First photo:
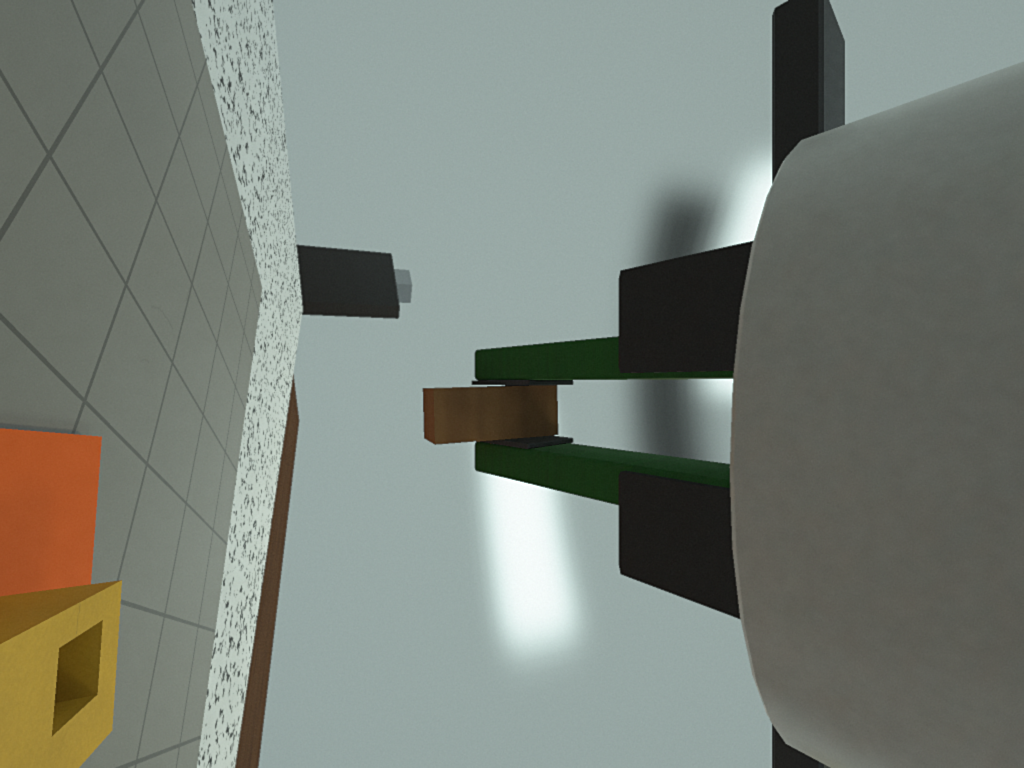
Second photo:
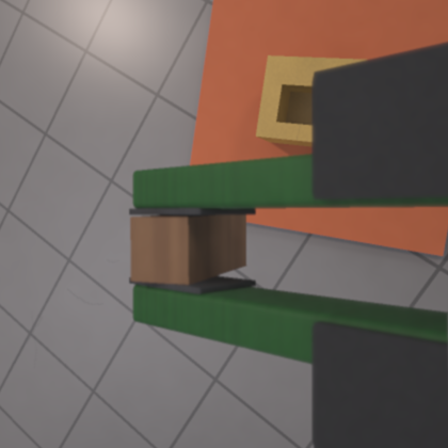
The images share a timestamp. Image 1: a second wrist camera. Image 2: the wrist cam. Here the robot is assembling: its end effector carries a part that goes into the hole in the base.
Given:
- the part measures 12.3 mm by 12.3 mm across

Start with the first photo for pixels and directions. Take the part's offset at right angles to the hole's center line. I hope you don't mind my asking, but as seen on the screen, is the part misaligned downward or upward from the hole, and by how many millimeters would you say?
Upward, 41.9 mm

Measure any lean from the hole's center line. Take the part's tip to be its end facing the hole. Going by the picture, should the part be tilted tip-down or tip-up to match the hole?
tip-up

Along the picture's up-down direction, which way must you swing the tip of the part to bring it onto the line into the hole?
Upward

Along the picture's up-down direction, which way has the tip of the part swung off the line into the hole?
Downward

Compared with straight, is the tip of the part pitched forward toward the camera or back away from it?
The tip is pitched forward toward the camera.

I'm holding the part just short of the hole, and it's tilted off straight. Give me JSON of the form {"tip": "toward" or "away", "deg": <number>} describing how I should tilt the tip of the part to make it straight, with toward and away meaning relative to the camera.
{"tip": "away", "deg": 2}
